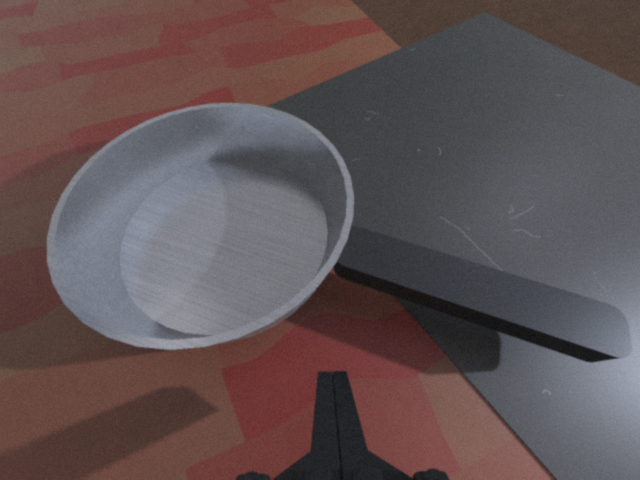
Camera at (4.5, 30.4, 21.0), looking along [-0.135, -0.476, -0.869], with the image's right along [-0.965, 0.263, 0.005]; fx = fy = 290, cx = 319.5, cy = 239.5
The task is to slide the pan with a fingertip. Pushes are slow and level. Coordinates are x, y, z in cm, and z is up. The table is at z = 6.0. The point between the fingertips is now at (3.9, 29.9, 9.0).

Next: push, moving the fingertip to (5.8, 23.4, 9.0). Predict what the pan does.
It slides along with almost no turn.

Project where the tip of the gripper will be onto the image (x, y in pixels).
(254, 248)

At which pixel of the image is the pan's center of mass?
(237, 228)

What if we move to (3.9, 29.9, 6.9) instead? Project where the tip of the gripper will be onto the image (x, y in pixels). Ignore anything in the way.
(330, 389)
